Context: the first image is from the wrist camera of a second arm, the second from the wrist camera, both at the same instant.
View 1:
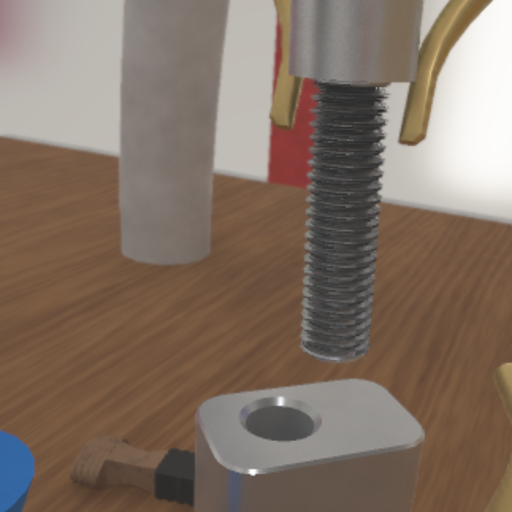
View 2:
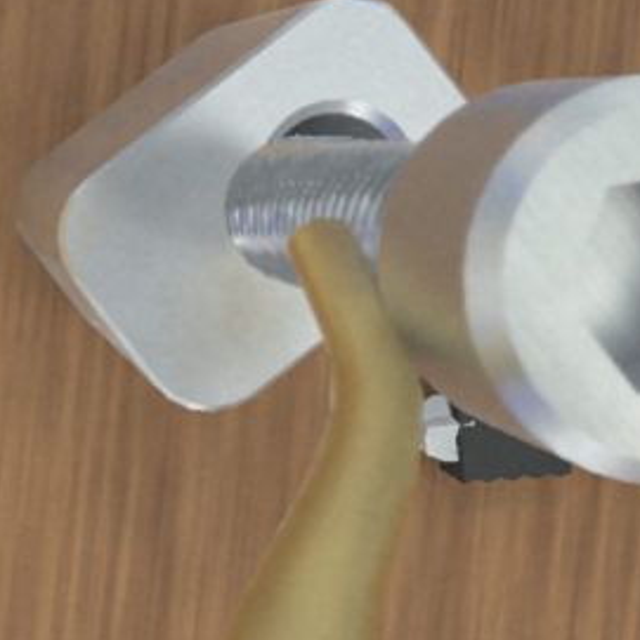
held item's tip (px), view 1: (334, 348)
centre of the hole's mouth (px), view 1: (280, 418)
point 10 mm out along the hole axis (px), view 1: (282, 388)
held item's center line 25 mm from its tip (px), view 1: (339, 264)
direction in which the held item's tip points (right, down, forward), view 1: [-0.05, 0.93, 0.38]
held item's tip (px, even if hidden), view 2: (293, 208)
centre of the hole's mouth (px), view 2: (338, 180)
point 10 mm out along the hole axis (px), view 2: (359, 183)
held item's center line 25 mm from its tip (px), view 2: (358, 221)
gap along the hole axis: 24.6 mm
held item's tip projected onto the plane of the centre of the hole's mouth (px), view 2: (248, 199)
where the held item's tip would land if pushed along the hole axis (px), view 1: (326, 422)
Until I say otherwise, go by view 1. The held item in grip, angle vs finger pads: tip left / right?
right
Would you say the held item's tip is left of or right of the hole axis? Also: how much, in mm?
13.8 mm right
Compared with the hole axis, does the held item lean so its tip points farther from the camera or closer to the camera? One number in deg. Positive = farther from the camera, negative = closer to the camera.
-1
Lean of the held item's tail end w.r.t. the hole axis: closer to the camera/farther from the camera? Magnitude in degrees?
1 deg farther
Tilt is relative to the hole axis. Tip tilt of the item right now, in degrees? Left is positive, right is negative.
-2°
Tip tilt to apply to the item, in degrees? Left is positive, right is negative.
+2°
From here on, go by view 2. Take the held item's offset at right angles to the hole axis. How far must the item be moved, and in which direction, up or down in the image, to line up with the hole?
5.0 mm up
